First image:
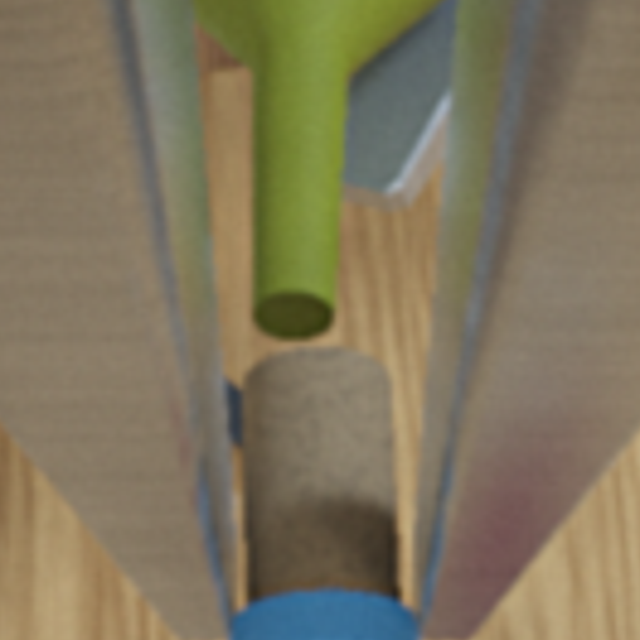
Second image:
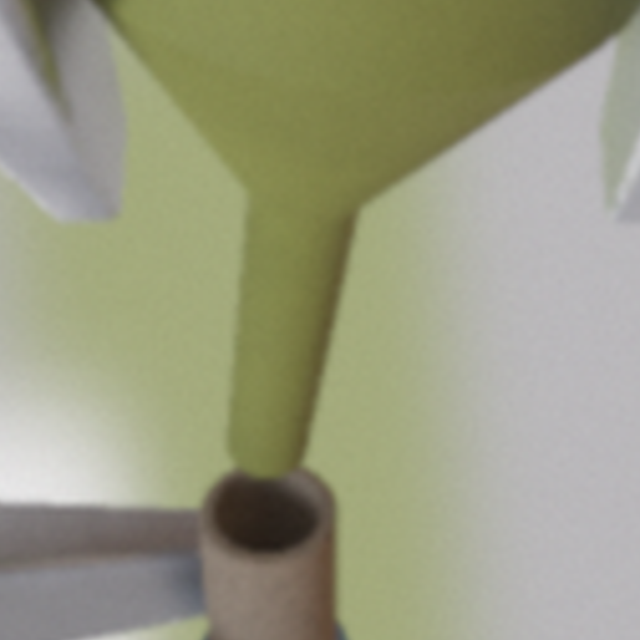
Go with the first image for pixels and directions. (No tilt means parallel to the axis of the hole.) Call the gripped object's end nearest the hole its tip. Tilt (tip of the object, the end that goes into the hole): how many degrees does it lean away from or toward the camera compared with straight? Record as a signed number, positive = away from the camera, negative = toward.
-7°

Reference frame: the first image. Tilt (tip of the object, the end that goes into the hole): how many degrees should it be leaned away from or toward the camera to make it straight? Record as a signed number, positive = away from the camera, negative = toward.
7°

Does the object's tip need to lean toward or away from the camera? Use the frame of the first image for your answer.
It needs to lean away from the camera.

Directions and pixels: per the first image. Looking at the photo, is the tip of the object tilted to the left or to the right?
To the left.

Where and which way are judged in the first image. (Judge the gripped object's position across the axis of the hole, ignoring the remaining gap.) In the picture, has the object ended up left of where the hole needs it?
Yes
